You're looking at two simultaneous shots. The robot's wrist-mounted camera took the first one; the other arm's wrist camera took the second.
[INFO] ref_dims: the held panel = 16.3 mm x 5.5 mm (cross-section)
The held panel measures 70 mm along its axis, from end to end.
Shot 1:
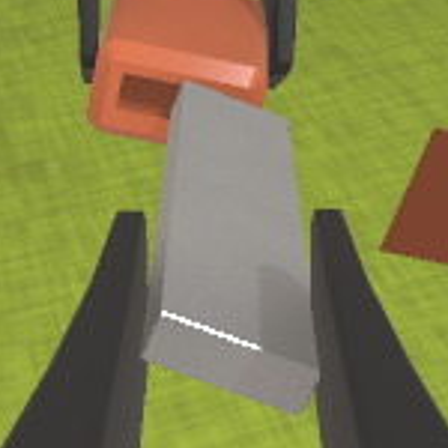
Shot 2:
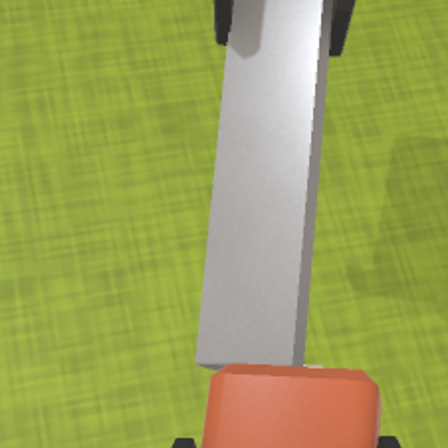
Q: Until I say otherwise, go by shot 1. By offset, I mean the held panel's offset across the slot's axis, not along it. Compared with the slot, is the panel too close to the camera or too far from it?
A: Too far
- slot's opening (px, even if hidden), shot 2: (299, 375)
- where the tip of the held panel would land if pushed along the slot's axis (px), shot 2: (248, 372)
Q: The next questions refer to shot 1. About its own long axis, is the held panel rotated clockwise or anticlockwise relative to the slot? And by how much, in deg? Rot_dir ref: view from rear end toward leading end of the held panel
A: clockwise, 10 degrees
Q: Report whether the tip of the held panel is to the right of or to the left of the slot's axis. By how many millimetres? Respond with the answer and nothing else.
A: right, 8.2 mm
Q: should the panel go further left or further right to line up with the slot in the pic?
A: further left
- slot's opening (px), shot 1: (174, 102)
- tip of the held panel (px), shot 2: (248, 368)
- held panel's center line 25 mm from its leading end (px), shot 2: (262, 216)
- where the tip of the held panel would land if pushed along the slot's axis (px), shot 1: (229, 112)
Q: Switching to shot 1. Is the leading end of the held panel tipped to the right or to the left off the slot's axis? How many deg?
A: left, 1 degree
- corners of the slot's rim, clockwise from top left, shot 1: (122, 72), (234, 96), (225, 131), (115, 108)
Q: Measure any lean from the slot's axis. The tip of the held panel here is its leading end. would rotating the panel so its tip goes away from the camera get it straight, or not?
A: no
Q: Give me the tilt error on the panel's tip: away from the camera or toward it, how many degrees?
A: Away from the camera, 8°
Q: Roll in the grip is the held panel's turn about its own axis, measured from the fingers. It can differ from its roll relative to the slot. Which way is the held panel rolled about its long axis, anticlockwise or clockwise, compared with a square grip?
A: clockwise
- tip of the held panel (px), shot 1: (229, 115)
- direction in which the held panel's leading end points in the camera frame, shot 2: [-0.09, 0.99, -0.14]
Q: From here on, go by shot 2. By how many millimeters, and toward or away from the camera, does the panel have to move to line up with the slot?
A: 1.5 mm toward the camera.
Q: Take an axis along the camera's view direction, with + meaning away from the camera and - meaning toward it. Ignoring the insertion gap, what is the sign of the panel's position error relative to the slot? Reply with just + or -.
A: +
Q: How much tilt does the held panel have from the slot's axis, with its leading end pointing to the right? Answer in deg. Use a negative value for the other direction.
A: 1
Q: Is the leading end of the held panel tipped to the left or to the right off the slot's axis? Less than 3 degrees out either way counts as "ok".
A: ok
